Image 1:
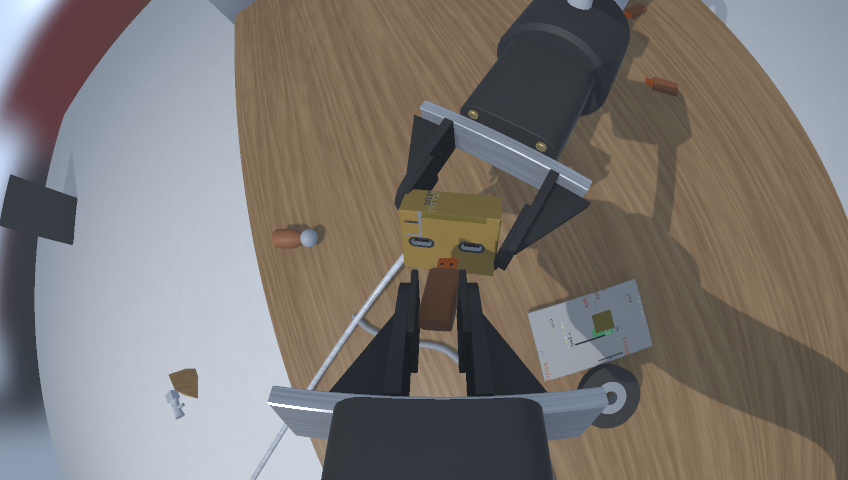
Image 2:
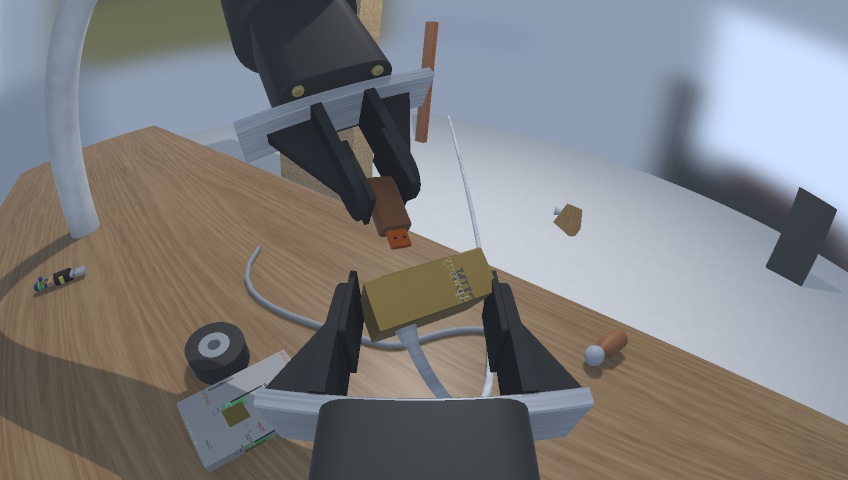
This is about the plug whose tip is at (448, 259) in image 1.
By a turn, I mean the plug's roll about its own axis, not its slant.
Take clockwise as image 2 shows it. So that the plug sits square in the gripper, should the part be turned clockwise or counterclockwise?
Counterclockwise

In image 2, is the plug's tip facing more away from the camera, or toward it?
Toward
